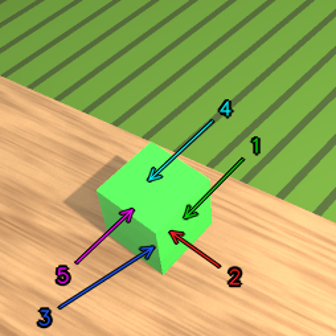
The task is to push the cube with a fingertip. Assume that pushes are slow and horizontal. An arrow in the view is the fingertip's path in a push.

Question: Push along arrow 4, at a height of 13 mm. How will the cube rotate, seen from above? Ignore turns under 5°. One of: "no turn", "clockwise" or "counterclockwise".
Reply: counterclockwise
